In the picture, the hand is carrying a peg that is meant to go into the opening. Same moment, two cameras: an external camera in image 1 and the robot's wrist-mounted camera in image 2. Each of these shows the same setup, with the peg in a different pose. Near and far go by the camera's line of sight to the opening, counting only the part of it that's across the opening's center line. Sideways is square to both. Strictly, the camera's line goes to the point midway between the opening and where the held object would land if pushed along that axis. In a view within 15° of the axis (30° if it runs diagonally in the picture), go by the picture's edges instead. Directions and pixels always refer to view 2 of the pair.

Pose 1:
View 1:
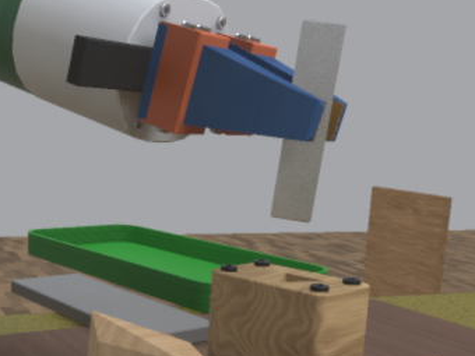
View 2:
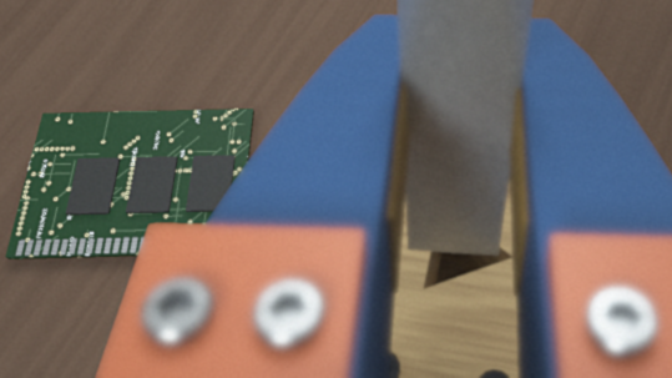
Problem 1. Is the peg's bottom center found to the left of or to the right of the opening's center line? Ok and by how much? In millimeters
left, 0.8 mm

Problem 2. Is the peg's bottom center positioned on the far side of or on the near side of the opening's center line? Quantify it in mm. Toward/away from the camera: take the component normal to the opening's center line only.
near side, 4.7 mm
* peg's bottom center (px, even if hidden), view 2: (454, 230)
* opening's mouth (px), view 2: (459, 248)
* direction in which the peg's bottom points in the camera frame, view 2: [-0.03, 0.63, 0.78]

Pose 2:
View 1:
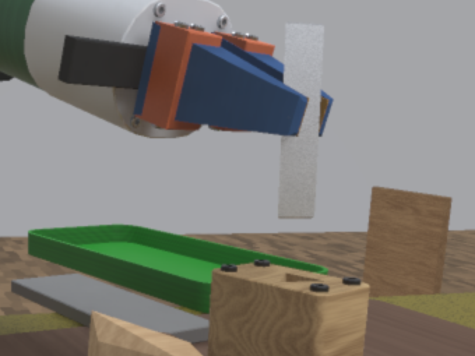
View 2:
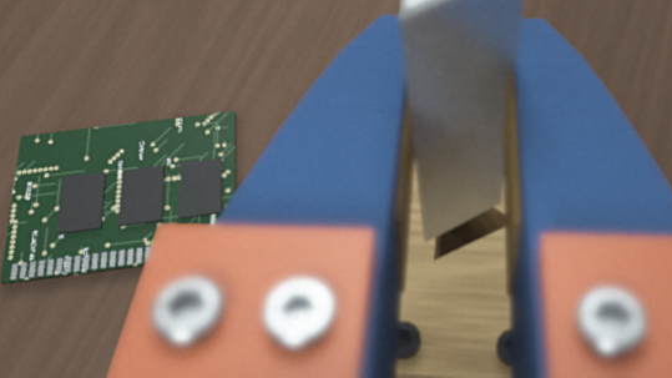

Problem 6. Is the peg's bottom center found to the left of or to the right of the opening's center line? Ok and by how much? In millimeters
left, 2.2 mm

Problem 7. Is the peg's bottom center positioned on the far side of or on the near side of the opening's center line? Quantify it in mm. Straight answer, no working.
near side, 5.7 mm
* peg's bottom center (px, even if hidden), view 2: (451, 202)
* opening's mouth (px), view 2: (463, 218)
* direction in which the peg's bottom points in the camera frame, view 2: [0.00, 0.50, 0.87]

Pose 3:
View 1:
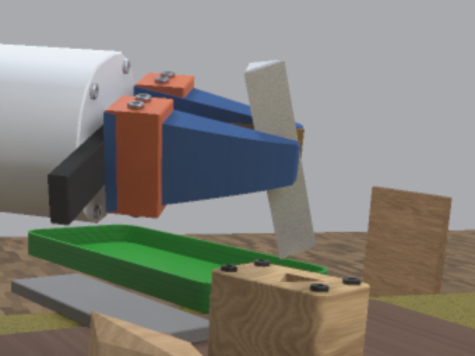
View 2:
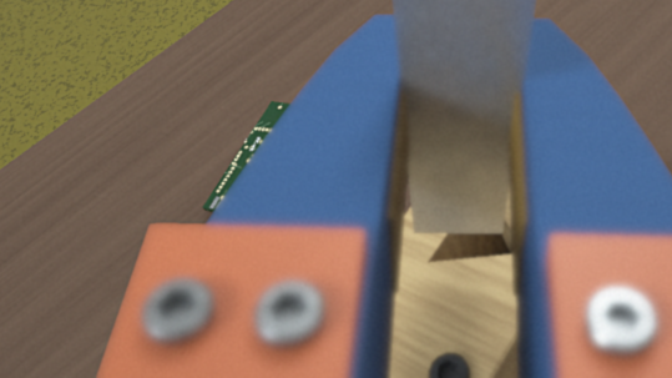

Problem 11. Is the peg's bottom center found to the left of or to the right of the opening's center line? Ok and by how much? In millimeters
left, 1.4 mm

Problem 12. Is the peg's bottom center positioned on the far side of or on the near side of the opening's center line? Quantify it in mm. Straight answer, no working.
near side, 1.6 mm
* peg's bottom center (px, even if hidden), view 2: (458, 211)
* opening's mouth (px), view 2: (478, 232)
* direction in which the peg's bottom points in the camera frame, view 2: [-0.01, 0.54, 0.84]

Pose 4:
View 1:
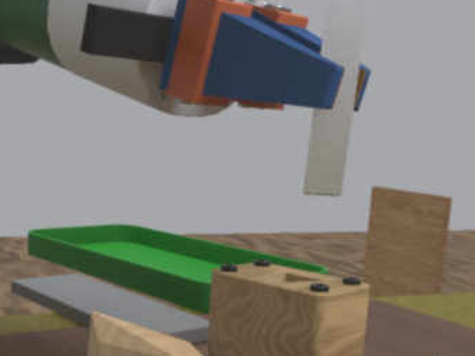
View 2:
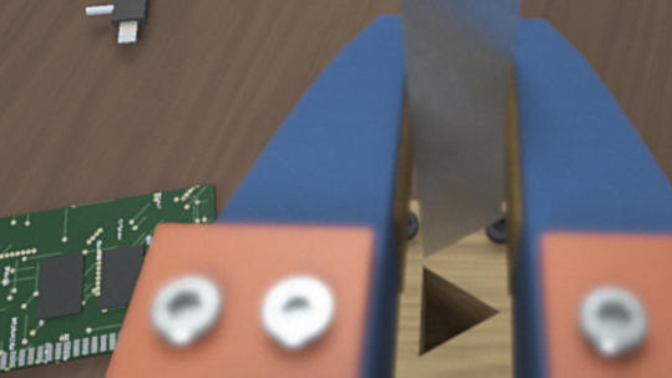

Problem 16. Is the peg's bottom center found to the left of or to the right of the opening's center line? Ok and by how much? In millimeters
right, 0.6 mm

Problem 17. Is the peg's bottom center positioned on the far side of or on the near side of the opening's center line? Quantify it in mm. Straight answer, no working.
far side, 5.3 mm
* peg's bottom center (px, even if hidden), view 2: (451, 219)
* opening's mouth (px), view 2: (447, 310)
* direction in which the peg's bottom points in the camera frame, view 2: [0.00, 0.58, 0.82]
